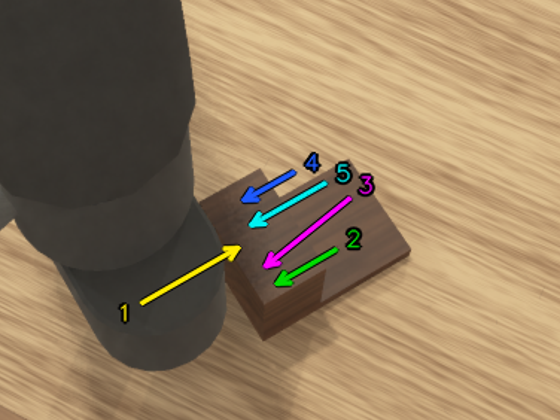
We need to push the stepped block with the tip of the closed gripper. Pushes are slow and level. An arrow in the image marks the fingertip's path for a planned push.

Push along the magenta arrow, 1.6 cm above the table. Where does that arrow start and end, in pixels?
From [349, 198] to [265, 266]

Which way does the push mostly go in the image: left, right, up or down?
left

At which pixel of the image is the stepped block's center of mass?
[277, 251]

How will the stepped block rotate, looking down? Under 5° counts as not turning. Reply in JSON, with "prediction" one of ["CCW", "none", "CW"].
{"prediction": "none"}
